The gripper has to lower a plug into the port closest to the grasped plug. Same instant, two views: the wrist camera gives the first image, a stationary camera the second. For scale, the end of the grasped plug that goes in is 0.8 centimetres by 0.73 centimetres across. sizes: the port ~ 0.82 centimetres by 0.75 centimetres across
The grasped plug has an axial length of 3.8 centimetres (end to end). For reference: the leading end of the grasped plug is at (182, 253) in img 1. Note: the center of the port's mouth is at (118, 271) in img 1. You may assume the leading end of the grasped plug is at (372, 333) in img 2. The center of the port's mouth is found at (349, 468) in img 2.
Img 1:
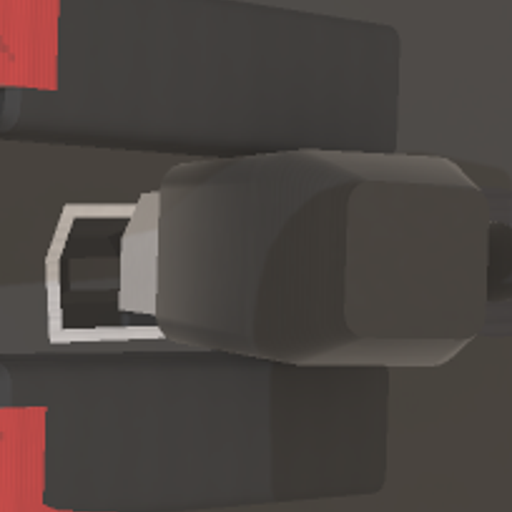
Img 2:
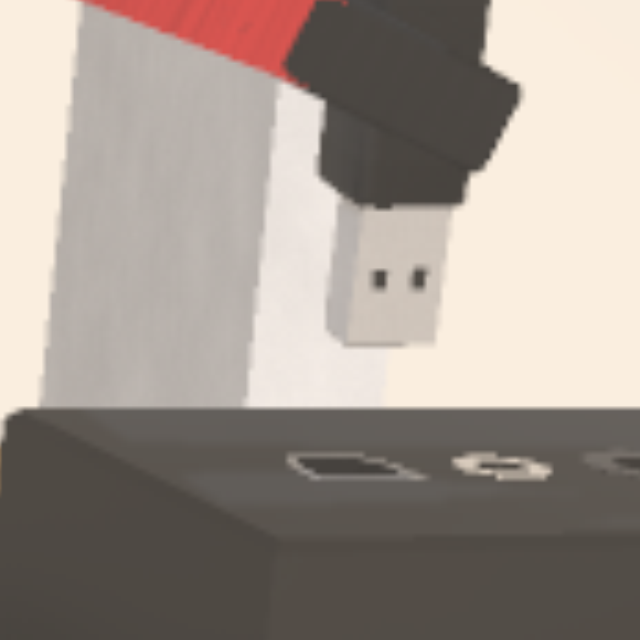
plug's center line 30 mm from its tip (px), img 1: (351, 258)
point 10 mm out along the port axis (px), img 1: (163, 256)
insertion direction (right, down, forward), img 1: [-0.44, 0.10, 0.89]
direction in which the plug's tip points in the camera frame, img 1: [-0.41, -0.02, 0.91]
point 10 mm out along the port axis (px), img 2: (361, 346)
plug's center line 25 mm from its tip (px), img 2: (409, 36)
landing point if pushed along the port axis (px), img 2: (358, 468)
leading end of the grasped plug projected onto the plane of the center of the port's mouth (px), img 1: (131, 270)
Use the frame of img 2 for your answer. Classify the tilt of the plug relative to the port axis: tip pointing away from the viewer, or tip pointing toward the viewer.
away
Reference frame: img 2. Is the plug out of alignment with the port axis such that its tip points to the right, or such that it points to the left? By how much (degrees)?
left, 1°
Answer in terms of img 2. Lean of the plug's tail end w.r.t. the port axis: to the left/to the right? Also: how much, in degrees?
right, 1°
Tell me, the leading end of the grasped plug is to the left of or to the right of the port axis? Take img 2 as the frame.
right
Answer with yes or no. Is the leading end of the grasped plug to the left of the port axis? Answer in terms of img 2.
no
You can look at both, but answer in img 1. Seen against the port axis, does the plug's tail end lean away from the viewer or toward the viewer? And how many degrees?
toward, 4°
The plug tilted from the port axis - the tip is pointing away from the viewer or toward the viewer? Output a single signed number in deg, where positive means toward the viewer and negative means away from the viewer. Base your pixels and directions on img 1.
-4
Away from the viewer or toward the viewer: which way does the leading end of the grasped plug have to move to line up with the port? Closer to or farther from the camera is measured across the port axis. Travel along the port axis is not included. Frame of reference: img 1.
toward
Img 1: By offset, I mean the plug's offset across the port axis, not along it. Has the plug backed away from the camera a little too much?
Yes
